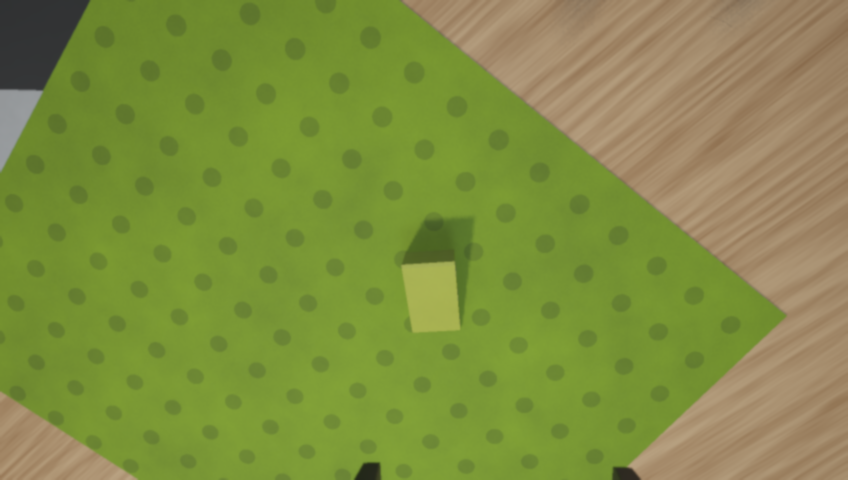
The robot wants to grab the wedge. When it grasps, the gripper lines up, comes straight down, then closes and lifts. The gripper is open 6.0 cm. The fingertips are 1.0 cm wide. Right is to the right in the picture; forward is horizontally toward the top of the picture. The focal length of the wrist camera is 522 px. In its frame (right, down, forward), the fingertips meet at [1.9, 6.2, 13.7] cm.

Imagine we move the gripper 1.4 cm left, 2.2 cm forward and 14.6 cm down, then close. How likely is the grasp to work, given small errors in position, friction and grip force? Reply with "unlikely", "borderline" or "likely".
unlikely
